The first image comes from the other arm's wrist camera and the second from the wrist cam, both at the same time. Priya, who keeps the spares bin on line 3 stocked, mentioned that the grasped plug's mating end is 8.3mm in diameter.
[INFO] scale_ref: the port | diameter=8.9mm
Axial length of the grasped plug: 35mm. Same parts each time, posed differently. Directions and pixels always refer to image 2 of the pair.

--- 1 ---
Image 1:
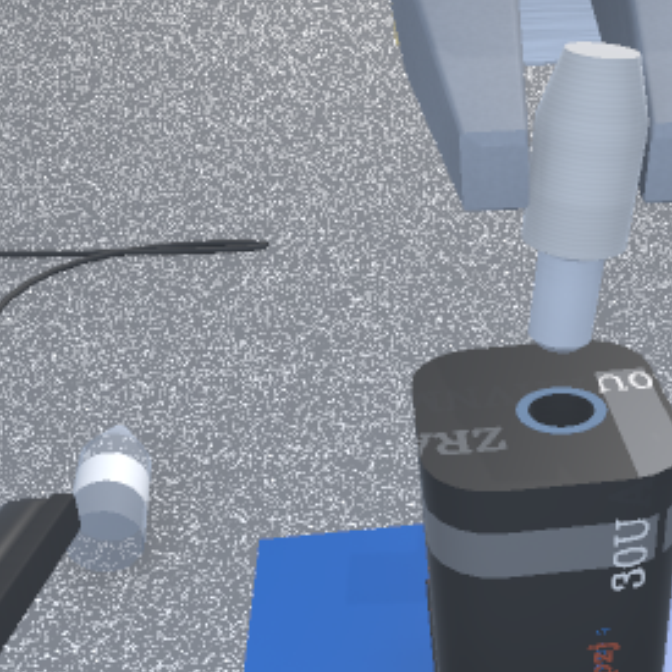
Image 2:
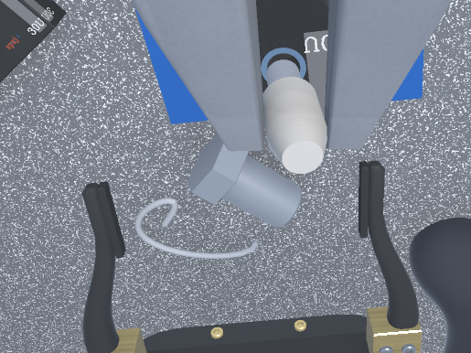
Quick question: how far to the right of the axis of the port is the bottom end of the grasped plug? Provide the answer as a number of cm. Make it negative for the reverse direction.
-0.04
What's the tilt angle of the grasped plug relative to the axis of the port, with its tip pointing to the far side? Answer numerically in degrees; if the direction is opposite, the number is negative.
1
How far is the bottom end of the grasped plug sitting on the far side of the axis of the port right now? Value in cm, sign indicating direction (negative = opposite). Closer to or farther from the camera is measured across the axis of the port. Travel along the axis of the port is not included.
-0.34
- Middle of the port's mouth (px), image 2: [283, 68]
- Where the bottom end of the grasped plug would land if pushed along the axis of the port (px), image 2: [282, 56]
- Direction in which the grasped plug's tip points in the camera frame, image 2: [-0.13, -0.61, 0.78]
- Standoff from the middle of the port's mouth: 0.82 cm

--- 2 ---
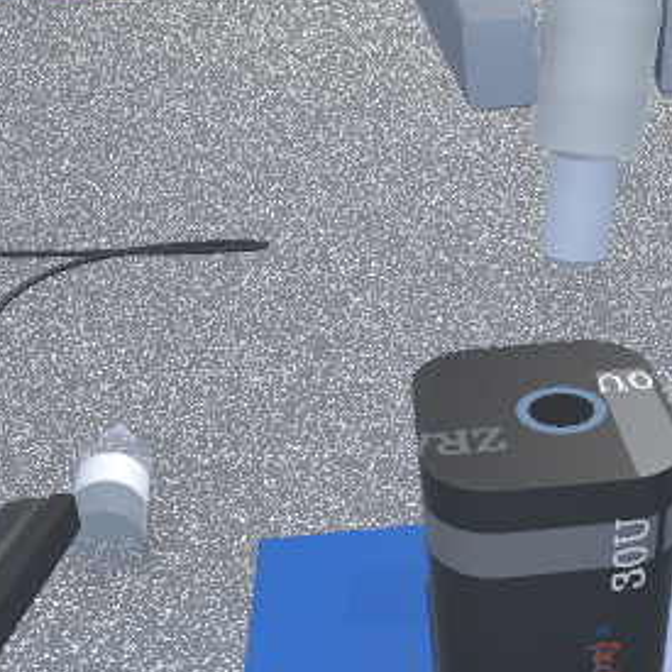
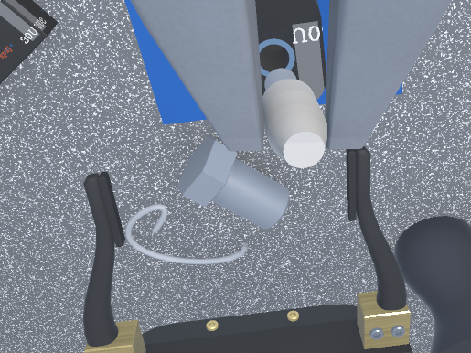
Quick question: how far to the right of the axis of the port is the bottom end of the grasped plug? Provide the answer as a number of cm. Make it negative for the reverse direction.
0.13
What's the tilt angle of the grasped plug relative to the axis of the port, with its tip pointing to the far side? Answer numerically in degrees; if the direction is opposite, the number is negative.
5
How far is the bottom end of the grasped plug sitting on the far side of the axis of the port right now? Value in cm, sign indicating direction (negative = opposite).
-0.29
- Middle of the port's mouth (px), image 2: [273, 58]
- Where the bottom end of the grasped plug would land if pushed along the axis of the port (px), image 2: [278, 48]
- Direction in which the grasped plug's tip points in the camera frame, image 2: [-0.15, -0.51, 0.85]
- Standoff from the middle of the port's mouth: 1.95 cm

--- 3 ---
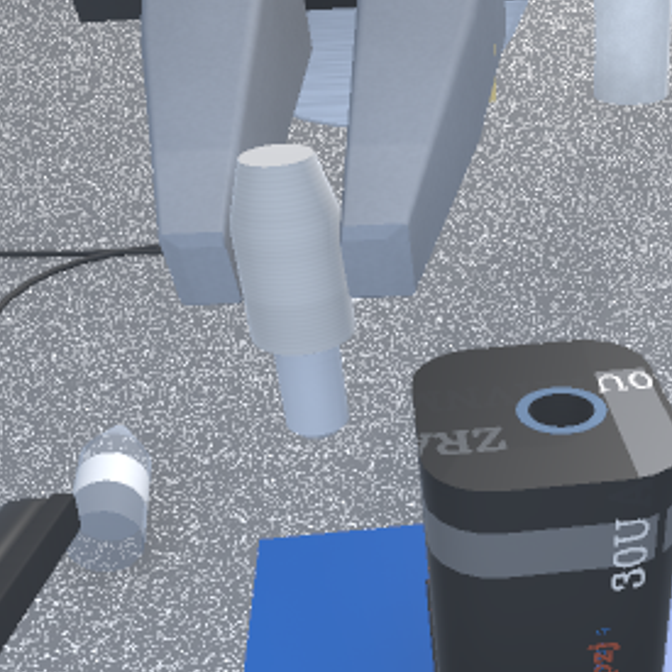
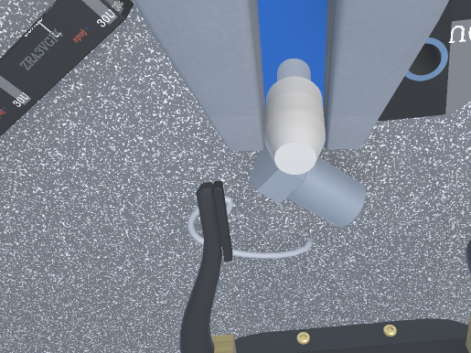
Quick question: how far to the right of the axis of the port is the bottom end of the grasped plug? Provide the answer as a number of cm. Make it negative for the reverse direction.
-3.19
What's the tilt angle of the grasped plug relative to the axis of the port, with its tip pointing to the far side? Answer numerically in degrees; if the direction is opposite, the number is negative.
0
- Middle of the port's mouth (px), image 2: [423, 59]
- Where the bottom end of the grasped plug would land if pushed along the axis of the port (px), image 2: [293, 70]
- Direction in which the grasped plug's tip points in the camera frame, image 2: [-0.01, -0.63, 0.78]
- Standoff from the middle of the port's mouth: 0.02 cm
